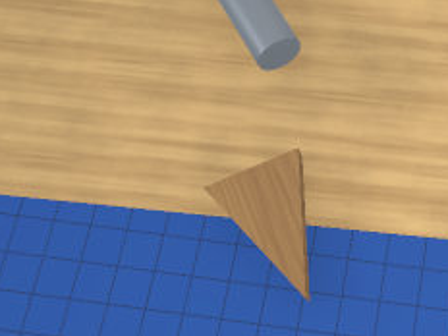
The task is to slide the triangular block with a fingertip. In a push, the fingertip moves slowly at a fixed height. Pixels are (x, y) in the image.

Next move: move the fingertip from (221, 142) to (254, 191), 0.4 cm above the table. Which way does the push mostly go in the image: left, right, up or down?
down

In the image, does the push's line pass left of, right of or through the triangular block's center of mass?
Through it

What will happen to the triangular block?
It slides along with almost no turn.
